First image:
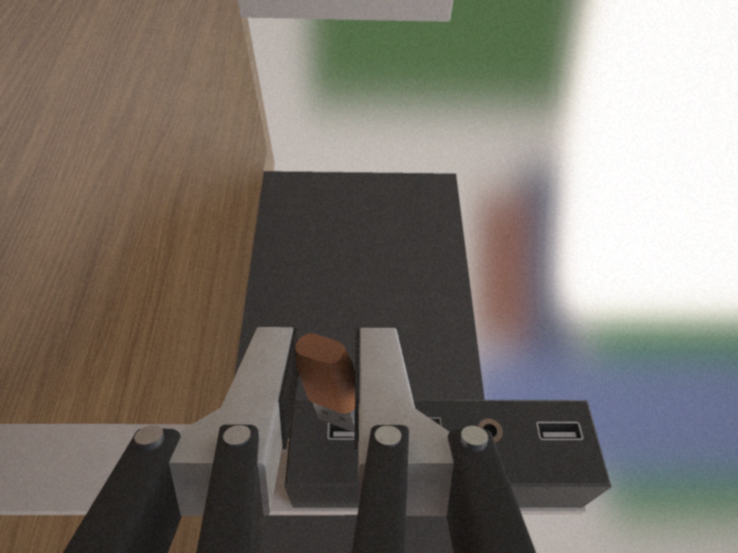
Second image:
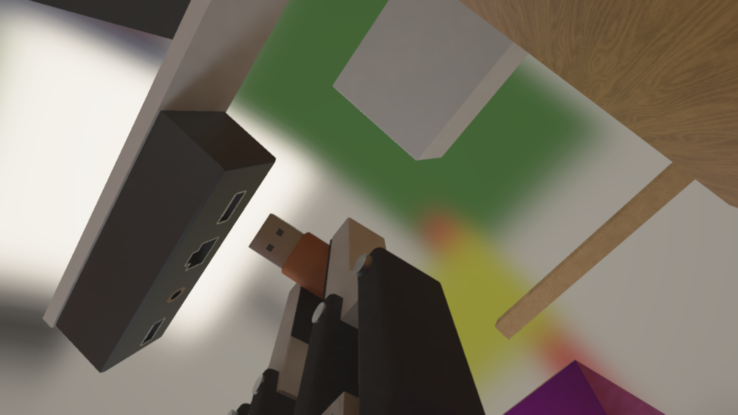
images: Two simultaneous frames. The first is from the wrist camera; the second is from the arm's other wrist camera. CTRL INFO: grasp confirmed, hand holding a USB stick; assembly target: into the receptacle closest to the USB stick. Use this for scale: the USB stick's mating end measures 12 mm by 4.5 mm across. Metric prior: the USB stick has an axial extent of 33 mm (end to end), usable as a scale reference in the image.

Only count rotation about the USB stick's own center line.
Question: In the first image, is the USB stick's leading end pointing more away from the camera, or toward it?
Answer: away
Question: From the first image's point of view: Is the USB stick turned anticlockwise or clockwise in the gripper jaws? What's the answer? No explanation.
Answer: clockwise
